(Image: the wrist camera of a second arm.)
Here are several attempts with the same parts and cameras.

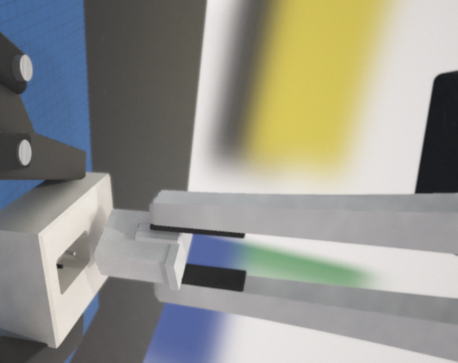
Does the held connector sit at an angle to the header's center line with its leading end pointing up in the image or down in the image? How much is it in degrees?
0°
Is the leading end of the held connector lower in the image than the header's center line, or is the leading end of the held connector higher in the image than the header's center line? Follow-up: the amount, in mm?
5 mm higher
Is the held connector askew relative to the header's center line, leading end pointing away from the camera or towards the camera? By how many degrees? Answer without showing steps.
0°
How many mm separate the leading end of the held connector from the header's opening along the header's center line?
4 mm

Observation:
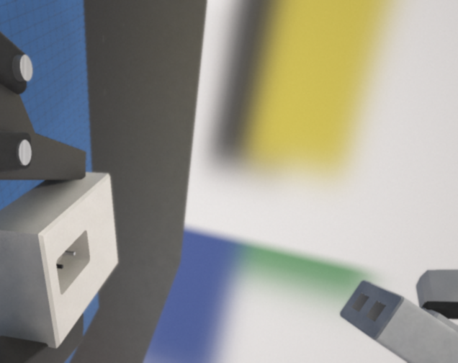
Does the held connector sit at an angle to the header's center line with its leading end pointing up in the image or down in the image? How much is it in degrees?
27° up
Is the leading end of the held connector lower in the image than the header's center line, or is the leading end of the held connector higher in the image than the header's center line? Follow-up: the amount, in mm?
1 mm lower
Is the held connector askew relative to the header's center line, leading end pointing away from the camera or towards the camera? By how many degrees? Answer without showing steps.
20° towards
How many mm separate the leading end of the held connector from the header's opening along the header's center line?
60 mm
